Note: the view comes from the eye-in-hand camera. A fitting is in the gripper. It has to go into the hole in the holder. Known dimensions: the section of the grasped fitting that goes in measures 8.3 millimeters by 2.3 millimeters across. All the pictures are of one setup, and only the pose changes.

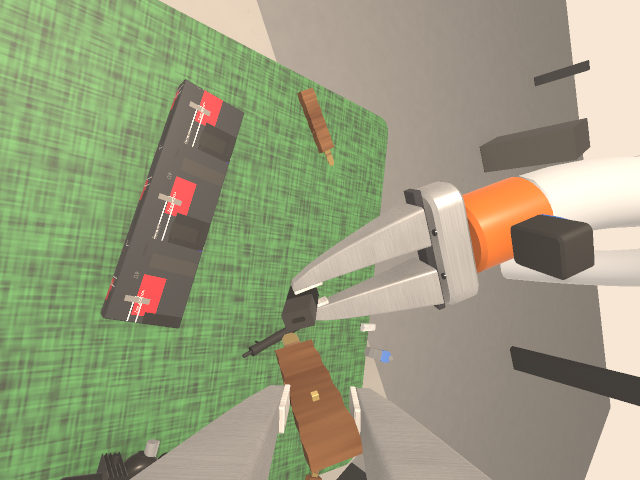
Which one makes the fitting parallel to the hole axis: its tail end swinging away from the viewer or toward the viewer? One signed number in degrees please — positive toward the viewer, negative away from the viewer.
-11

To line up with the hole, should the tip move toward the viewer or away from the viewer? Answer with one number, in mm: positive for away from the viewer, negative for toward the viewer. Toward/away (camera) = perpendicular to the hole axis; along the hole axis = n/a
7.2
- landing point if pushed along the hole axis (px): (294, 308)
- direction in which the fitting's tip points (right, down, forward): [-0.27, -0.19, 0.95]

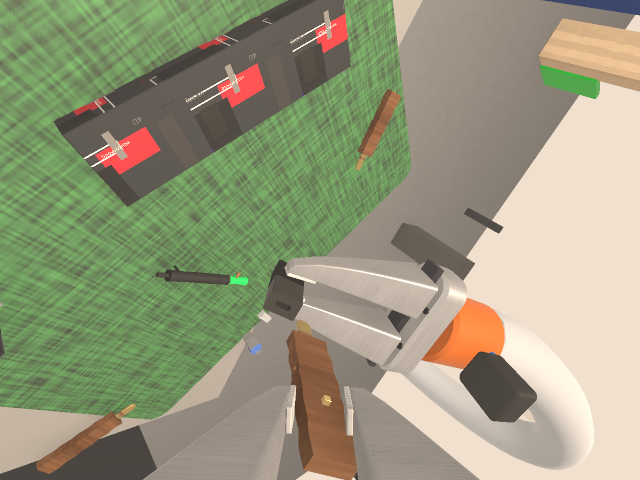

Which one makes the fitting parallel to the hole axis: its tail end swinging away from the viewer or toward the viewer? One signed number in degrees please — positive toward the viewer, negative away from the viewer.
-2

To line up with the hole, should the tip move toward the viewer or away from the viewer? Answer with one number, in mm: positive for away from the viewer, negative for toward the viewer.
-4.4
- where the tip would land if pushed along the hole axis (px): (302, 314)
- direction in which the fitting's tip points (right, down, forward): [-0.16, -0.33, 0.93]

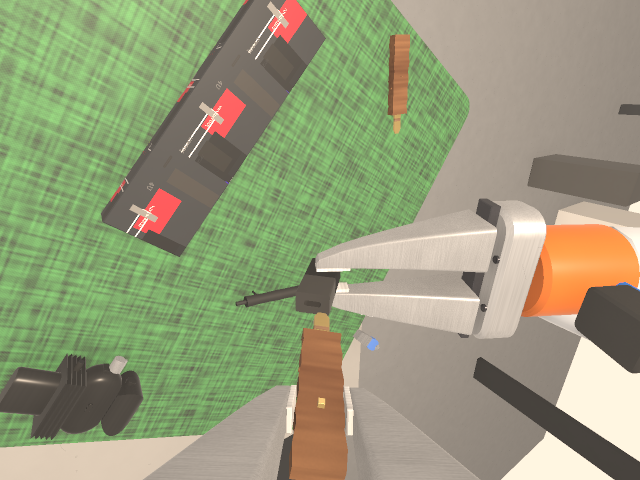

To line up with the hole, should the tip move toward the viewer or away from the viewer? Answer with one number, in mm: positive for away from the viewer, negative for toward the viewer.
-2.0
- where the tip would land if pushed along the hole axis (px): (322, 310)
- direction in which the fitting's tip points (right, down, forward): [0.02, -0.42, 0.91]

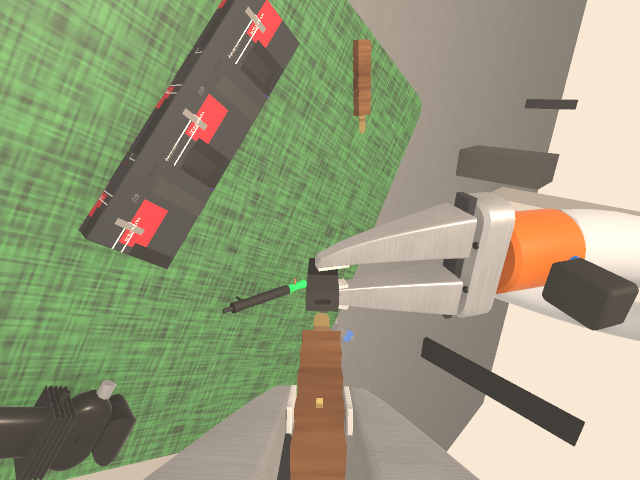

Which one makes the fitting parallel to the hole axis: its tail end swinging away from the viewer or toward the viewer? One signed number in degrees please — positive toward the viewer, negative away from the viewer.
0

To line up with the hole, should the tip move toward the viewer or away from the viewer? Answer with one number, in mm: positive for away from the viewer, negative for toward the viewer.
0.0
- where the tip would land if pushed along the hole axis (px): (322, 302)
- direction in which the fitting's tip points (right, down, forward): [0.02, -0.42, 0.91]

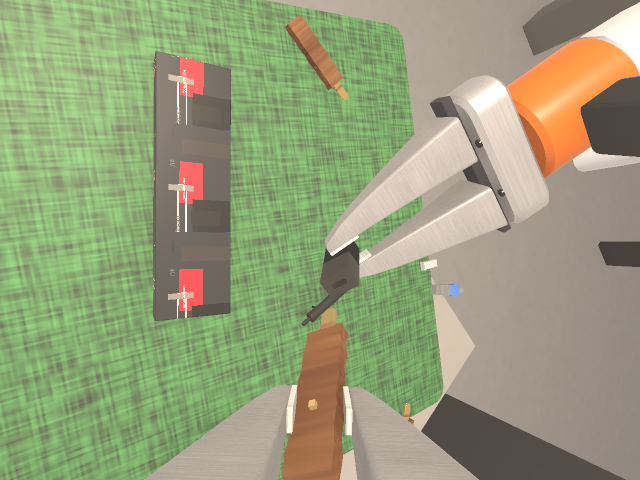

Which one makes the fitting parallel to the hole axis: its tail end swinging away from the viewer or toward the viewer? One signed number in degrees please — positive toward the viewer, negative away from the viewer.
0

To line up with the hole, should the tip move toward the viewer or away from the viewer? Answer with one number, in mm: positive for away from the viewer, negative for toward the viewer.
-6.6
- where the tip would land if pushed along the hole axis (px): (332, 292)
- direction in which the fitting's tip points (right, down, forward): [0.10, -0.47, 0.88]
